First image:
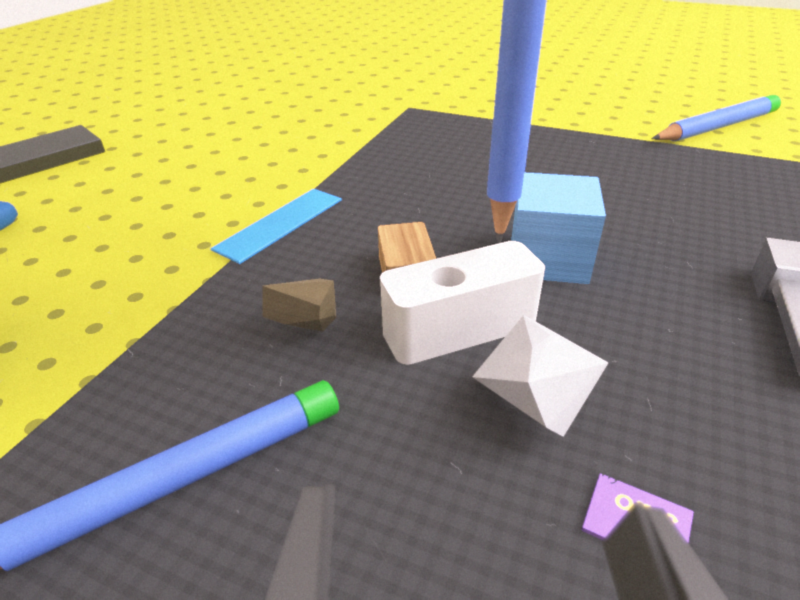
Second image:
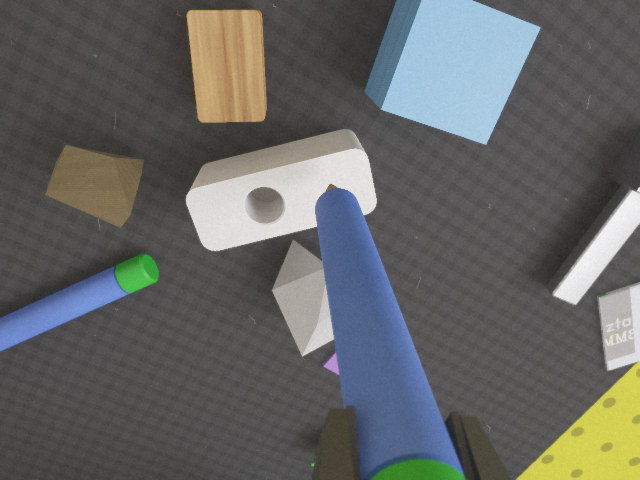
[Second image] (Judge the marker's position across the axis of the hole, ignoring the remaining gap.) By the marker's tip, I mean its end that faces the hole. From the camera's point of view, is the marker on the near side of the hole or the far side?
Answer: The near side.

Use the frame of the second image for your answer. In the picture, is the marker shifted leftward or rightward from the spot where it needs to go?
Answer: It's shifted rightward.

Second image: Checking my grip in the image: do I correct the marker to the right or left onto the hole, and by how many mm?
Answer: Left, 25.9 mm

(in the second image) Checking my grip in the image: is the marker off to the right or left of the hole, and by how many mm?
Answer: Right, 25.9 mm
